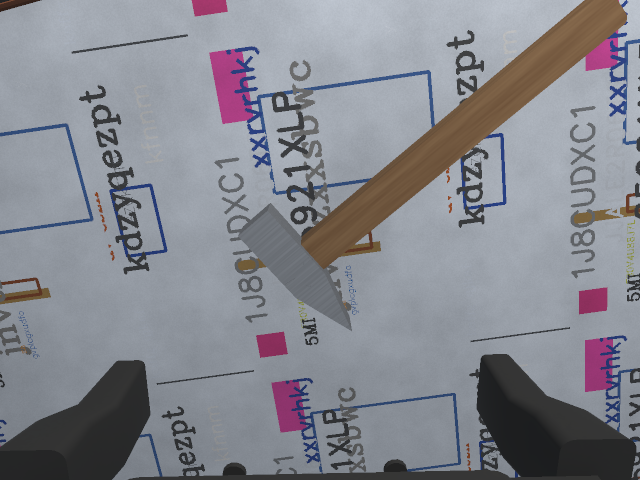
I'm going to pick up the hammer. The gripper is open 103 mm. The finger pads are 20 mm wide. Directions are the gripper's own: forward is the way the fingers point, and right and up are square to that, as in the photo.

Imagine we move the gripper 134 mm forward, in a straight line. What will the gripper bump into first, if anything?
Nothing
